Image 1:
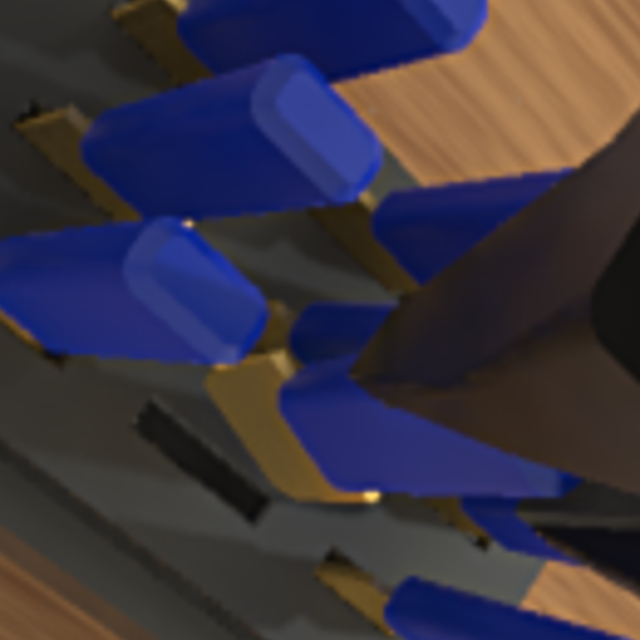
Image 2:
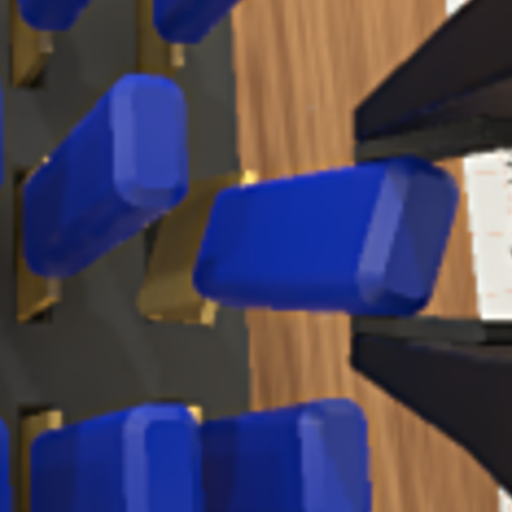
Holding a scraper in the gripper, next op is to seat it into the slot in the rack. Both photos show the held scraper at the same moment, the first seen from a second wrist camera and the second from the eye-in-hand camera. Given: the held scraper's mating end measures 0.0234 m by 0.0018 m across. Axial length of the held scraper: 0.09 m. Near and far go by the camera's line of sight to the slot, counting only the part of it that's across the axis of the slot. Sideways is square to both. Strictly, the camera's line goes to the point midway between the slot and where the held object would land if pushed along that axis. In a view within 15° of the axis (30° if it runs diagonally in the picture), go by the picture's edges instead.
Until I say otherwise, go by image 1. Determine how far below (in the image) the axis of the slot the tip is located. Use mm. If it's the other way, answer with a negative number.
-5.6

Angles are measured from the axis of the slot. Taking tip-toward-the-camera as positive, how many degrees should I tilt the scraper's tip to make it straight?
9 degrees

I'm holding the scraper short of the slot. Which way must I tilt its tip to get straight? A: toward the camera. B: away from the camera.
A

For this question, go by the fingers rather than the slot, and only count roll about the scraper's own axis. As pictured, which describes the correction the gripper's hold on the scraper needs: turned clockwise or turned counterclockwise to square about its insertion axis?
It needs to be turned counterclockwise.

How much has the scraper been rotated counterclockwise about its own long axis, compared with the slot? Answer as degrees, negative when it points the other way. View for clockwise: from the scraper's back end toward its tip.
-17

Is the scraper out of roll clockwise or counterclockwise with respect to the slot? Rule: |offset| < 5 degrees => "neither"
Clockwise
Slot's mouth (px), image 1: [206, 464]
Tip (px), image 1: [241, 434]
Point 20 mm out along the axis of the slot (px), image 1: [263, 476]
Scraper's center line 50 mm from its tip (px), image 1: [374, 423]
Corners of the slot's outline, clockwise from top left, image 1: [154, 400], [272, 499], [255, 524], [135, 426]
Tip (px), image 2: [155, 251]
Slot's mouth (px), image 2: [160, 247]
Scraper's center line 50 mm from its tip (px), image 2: [269, 244]
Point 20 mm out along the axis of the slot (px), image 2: [197, 224]
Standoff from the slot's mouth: 11.5 mm
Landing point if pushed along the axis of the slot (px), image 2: [135, 263]
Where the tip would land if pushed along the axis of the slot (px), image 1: [209, 429]

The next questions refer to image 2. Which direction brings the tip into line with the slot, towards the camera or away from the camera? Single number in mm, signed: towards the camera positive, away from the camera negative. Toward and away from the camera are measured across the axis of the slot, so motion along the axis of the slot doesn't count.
-5.7

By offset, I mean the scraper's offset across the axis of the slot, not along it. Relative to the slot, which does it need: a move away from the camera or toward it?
away

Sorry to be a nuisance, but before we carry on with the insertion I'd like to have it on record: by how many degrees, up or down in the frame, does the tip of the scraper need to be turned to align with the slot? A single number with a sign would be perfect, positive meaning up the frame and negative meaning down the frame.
-8°

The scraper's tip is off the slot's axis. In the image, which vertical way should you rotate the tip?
Down

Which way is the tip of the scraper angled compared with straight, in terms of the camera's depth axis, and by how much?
Away from the camera, 5°

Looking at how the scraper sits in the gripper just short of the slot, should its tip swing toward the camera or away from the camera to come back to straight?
Its tip should swing 5° toward the camera.
